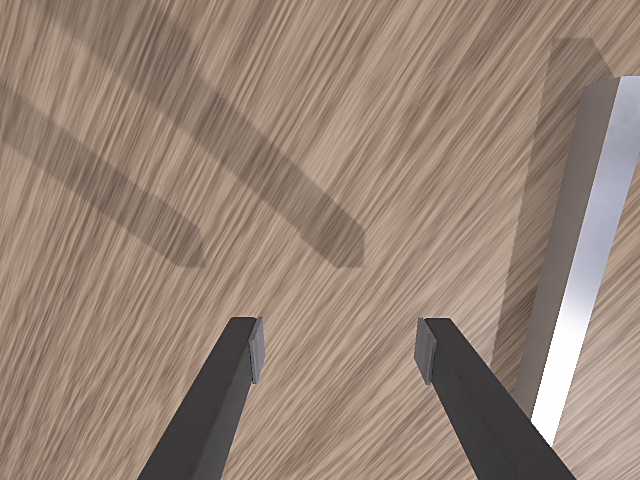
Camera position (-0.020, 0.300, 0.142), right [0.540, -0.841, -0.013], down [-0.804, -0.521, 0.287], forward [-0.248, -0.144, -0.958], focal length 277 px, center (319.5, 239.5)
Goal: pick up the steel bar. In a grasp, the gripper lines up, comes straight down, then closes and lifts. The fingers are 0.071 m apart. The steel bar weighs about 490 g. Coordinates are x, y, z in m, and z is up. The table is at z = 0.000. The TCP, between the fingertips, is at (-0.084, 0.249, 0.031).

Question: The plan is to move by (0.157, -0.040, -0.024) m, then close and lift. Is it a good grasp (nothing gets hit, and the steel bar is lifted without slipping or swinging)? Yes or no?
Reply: No

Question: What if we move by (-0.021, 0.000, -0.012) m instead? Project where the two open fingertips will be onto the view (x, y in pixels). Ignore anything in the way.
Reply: (249, 350) and (383, 351)

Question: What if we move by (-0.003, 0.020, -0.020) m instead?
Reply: (235, 298) and (369, 299)
